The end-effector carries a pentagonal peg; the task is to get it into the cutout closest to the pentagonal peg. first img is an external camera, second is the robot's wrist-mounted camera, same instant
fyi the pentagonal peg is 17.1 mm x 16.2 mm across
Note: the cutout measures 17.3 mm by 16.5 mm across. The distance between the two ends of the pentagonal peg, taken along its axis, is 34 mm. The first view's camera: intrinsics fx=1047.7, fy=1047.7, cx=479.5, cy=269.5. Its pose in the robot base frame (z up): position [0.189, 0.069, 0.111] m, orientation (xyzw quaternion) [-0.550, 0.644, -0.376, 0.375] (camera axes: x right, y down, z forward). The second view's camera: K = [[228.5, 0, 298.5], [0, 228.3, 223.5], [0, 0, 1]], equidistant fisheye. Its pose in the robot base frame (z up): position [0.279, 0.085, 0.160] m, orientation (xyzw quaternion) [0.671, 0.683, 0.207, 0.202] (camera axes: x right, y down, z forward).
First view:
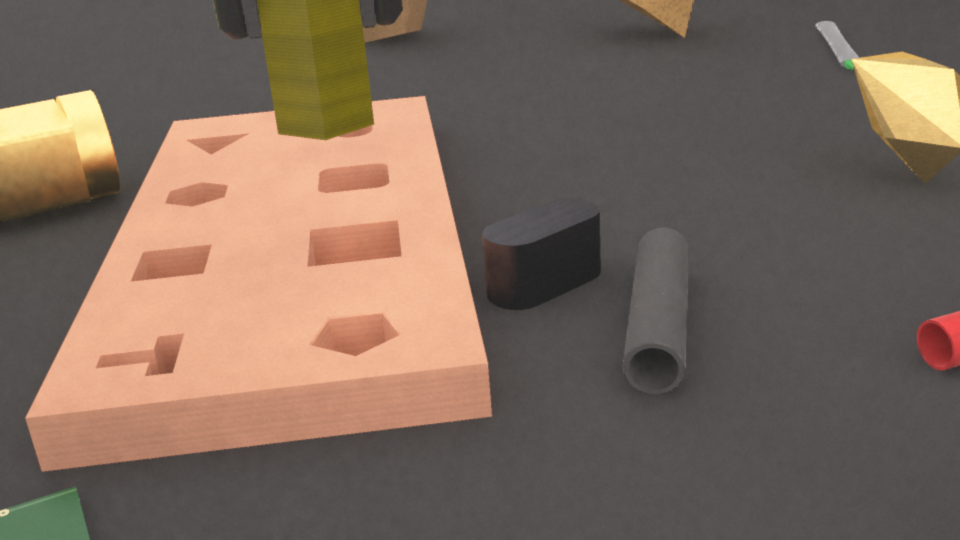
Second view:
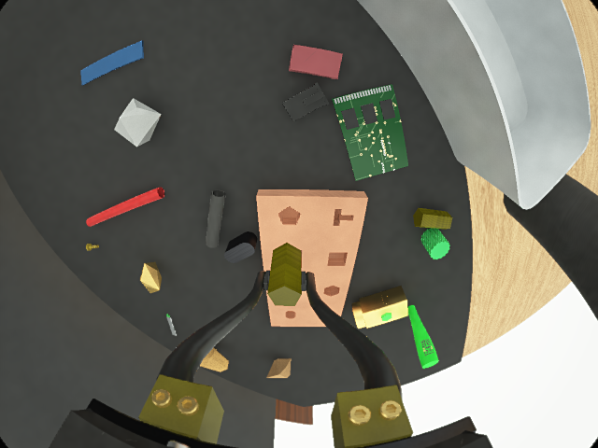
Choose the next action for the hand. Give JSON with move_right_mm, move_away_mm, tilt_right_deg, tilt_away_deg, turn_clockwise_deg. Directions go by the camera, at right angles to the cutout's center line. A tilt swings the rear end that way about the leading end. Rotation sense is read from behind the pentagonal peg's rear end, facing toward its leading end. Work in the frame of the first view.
{"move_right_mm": 0.0, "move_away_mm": -0.1, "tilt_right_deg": 0, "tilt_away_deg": 0, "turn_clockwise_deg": 0}
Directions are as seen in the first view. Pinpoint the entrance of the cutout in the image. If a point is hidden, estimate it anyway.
[355, 332]
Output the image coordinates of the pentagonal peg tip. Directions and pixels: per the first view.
[326, 124]
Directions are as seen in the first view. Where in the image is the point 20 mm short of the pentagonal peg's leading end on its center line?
[311, 12]
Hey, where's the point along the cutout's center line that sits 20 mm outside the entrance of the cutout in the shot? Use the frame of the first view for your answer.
[342, 239]
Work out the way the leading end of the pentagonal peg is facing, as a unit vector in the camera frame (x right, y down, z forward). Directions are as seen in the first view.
[0.07, 0.90, 0.44]
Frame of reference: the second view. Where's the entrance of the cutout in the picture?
[289, 216]
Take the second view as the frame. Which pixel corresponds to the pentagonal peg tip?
[287, 253]
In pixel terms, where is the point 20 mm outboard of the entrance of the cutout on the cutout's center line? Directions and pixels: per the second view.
[288, 232]
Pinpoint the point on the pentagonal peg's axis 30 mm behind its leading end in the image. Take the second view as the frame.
[284, 291]
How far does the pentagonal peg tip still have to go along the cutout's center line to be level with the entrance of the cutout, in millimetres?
42.7 mm
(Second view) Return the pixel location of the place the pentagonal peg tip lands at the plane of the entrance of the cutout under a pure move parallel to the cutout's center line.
[289, 216]
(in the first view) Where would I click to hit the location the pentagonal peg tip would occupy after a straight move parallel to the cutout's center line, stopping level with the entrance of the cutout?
[355, 331]
